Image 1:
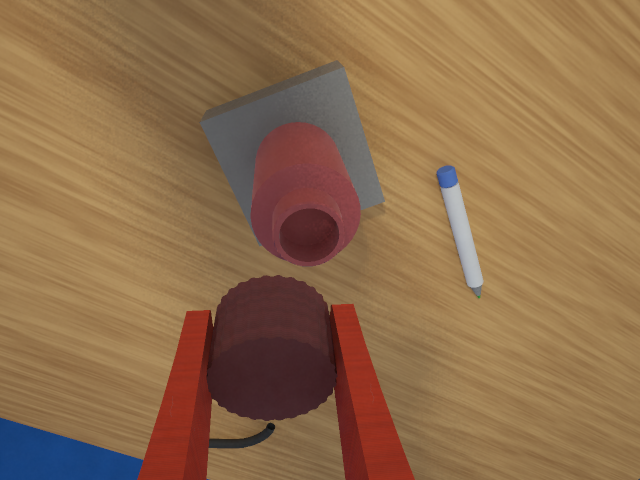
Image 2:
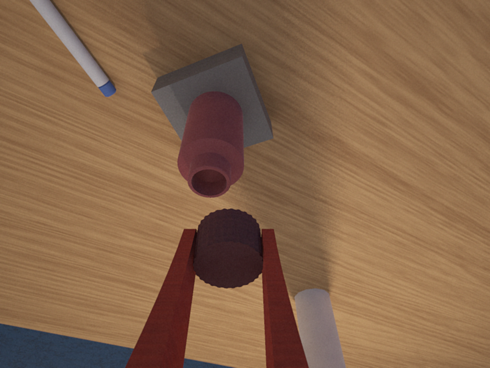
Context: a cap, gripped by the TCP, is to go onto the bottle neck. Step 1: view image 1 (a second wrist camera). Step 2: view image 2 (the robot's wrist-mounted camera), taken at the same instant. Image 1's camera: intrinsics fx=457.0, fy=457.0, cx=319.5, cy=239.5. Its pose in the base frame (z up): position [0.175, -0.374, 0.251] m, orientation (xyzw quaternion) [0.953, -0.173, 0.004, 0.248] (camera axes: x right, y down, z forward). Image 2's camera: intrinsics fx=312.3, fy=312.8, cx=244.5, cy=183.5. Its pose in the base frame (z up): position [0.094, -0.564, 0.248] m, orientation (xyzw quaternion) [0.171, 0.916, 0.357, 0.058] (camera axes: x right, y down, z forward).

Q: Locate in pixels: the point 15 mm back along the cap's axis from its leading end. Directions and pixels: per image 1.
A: (272, 360)
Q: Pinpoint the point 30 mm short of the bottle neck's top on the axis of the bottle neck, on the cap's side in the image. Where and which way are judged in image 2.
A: (205, 220)
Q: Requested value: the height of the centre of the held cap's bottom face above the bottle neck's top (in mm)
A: 42.0
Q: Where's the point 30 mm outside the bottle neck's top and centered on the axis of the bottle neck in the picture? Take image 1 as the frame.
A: (316, 281)
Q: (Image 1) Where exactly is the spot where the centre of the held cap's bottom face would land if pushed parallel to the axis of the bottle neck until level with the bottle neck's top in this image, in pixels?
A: (272, 246)
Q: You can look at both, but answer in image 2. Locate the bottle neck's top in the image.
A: (209, 183)
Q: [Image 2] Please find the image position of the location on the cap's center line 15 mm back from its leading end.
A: (228, 255)
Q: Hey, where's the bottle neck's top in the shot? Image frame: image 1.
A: (309, 235)
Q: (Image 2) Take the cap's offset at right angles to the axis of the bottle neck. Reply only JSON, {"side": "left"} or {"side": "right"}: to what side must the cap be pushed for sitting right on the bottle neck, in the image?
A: {"side": "left"}
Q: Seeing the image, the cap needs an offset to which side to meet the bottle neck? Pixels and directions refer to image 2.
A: The left
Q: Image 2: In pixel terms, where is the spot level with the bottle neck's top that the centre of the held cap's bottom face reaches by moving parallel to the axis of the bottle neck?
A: (230, 177)
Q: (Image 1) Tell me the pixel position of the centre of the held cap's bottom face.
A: (273, 318)
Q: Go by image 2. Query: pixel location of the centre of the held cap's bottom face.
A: (229, 232)
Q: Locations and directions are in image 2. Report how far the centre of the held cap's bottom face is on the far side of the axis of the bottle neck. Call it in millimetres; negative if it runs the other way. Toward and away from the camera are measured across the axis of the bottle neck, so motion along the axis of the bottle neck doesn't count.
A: -5.4
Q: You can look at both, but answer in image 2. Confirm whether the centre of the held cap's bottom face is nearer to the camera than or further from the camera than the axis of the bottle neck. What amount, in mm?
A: 5.4 mm nearer
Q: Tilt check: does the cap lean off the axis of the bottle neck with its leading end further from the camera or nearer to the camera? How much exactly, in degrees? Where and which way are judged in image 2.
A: 7° further
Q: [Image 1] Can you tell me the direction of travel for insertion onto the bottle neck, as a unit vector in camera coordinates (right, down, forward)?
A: [-0.09, -0.47, 0.88]
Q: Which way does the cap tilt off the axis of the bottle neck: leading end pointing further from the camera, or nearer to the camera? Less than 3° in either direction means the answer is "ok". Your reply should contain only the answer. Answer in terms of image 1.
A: nearer
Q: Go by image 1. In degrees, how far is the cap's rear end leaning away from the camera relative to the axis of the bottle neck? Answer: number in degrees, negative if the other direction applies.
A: 7
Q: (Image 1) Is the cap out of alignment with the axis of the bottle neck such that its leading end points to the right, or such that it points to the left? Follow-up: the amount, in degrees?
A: 1° right
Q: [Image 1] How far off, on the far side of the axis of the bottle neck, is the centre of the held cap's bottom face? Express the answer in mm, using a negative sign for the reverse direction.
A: 3.2
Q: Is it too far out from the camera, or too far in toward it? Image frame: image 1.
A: Too far out from the camera, 3.2 mm.
